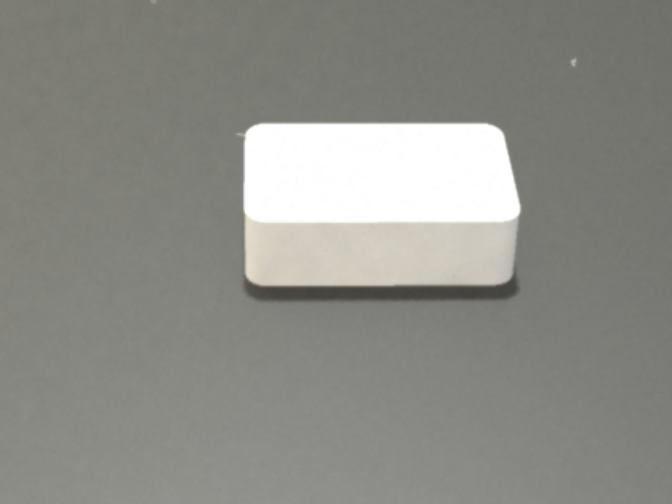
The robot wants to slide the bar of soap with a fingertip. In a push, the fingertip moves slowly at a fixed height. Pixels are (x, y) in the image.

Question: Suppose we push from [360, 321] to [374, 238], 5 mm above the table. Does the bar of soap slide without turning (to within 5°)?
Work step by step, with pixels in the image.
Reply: In the image, it goes mostly up.
The center of mass is at [377, 202]. Projected to the push's height, it's at [376, 220].
The push's line passes through the center of mass.
Pushing up, through the center of mass, slides it with almost no turn.
Answer: Yes
